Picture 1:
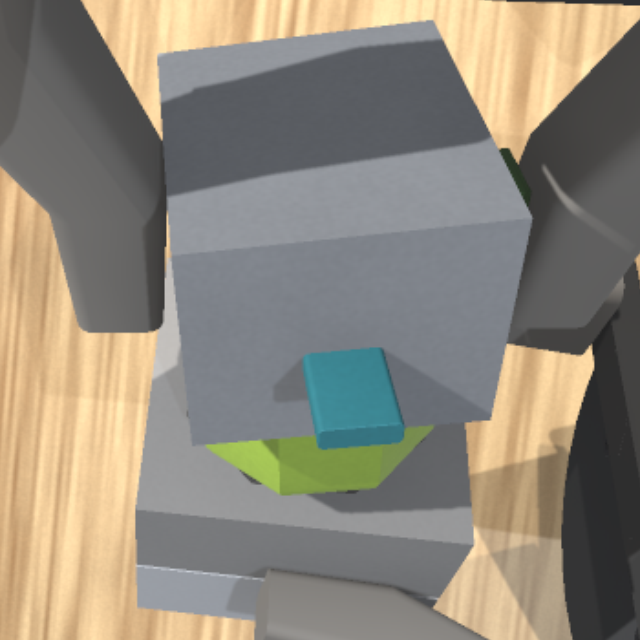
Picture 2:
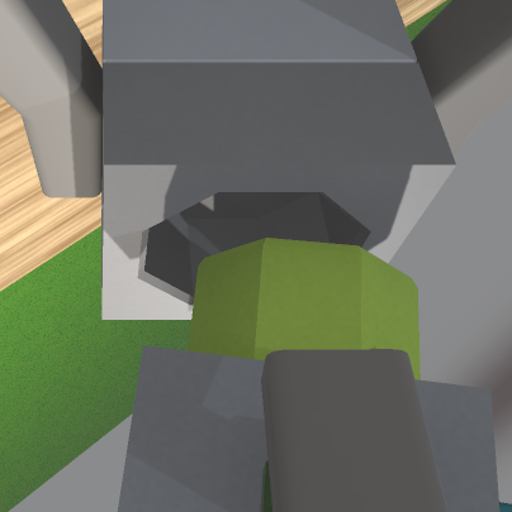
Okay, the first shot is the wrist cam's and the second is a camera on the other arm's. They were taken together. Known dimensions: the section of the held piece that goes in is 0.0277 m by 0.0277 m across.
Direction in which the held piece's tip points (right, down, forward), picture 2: [0.18, -0.88, 0.44]
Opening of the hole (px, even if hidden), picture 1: (305, 387)
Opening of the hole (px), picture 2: (248, 256)
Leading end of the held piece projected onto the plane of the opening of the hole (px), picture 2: (295, 255)
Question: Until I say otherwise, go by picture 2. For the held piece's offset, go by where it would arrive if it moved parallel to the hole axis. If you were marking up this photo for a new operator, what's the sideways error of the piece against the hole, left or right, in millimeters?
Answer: Right, 6 mm
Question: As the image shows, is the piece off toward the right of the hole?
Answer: Yes
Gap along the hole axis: 0.5 cm
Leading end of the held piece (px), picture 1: (312, 410)
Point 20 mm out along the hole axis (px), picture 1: (328, 294)
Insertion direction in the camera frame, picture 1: [0.03, 0.55, 0.83]
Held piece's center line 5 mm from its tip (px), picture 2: (298, 317)
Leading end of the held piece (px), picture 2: (300, 283)
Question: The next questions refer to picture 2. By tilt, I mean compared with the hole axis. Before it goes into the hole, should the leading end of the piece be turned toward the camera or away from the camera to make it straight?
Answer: away
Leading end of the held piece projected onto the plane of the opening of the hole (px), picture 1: (307, 429)
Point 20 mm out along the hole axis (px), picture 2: (267, 390)
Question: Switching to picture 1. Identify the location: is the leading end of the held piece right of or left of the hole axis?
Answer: Right
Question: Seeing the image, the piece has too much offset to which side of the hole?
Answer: The right
